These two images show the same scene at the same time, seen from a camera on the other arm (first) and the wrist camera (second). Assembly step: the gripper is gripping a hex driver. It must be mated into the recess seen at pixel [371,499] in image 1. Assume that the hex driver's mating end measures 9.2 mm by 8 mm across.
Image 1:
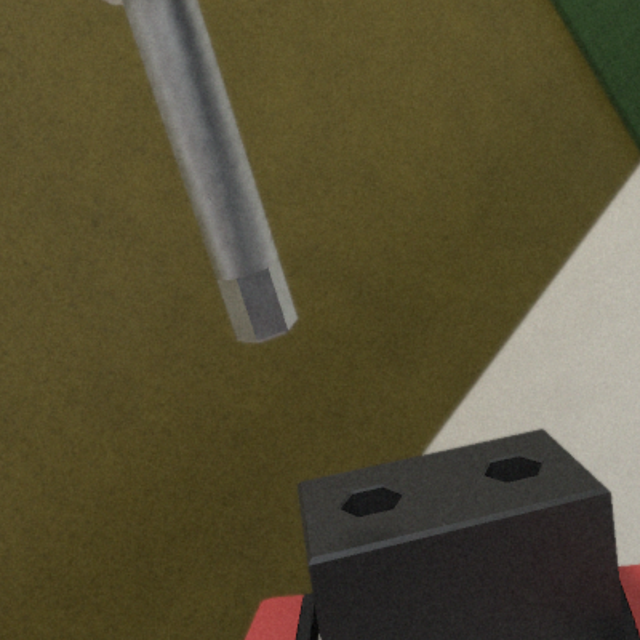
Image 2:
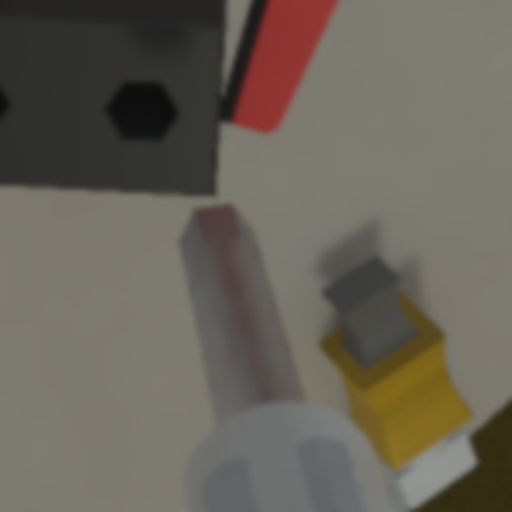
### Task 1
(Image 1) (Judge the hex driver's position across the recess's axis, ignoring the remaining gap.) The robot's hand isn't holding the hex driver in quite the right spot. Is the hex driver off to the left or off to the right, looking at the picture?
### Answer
It's off to the left.

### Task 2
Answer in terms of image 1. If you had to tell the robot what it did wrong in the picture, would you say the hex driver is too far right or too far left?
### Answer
I'd say it's too far left.

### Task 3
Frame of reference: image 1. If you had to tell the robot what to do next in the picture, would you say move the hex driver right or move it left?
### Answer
I'd say move it right.

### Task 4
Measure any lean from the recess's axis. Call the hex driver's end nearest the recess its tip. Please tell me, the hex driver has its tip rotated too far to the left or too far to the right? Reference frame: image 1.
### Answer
Too far to the right.

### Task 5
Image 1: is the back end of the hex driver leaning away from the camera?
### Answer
no

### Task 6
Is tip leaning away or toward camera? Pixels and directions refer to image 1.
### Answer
away
